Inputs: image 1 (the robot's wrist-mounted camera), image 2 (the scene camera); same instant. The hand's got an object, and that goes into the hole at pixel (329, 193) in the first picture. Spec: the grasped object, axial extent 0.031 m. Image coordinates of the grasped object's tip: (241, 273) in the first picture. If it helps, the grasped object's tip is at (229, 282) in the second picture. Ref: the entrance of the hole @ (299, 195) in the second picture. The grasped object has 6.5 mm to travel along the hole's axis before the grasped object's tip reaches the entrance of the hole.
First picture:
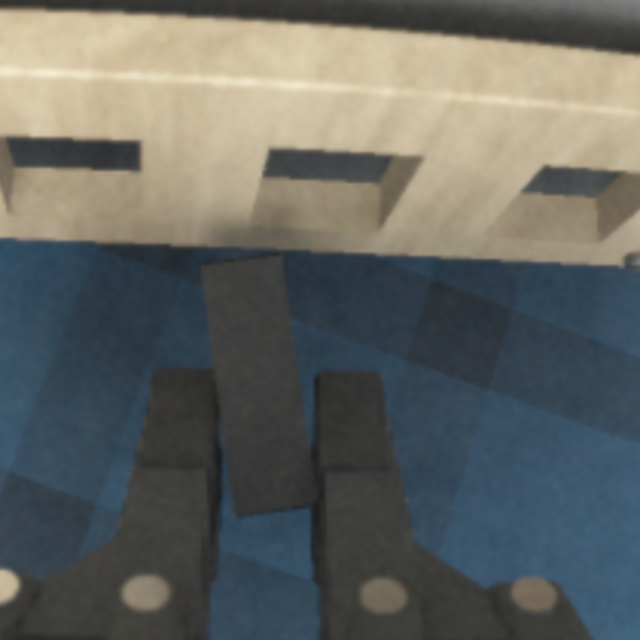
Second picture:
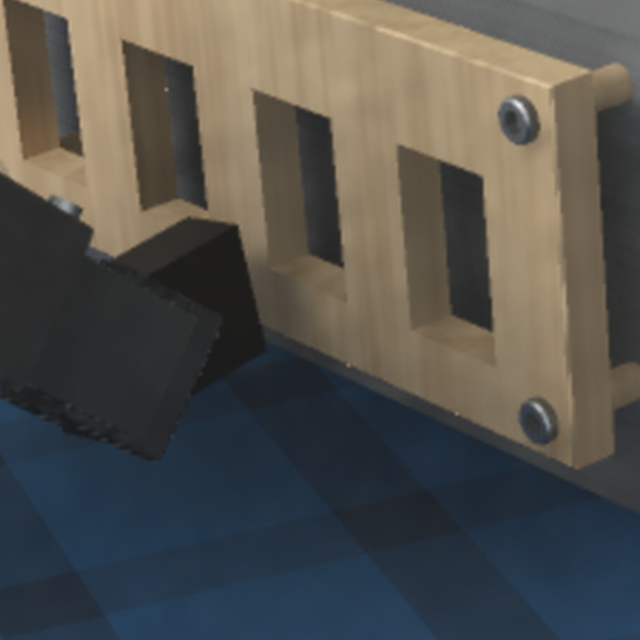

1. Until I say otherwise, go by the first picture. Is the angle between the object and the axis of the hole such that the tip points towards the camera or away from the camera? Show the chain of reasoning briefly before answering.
If it were straight, the object would be seen about 74° from end-on
It's seen about 78° from end-on
Its back end leans 78 - 74 = 4° away from the camera, so its tip points towards the camera
Answer: Towards
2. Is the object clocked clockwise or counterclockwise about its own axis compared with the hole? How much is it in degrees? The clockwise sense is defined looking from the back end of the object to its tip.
Counterclockwise, 6°
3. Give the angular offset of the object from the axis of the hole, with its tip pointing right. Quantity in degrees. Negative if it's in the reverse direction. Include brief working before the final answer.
Tip at (241, 273)
30 mm back along its center line: (274, 505)
If it were straight, that would be at (238, 506)
The difference has a component of 35.9 px right
At about 8.02 px/mm, that's 35.9 / 8.02 = 4.5 mm
Its back end leans asin(4.5 / 30) = 9° that way, so its tip points left
Answer: -9
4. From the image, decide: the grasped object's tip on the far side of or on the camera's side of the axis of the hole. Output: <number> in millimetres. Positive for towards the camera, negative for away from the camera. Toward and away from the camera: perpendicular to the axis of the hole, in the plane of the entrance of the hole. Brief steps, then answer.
The first picture: tip at (241, 273), hole at (329, 193)
The second picture: tip at (229, 282), hole at (299, 195)
Let g be the gap along the axis, d the offset away from the first picture's camera, and s the offset to the right in the first picture
s ≈ -10.9 mm
In the first picture it looks 10.2 mm out along the axis: 0.94 g + 0.35 d + 0.01 s = 10.2
In the second picture it looks 8.0 mm across the axis (down is positive): 0.94 d + 0.34 s = 8.0
Solving: g = 6.3 mm, d = 12.5 mm
Answer: -12.5
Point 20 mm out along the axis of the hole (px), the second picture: (180, 239)
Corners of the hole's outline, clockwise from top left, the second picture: (252, 88), (330, 118), (347, 302), (269, 268)
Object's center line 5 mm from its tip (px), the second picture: (204, 297)
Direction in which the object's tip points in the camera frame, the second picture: [0.70, -0.41, 0.59]
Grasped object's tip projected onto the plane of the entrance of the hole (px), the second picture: (266, 268)
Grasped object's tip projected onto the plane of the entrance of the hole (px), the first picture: (242, 225)
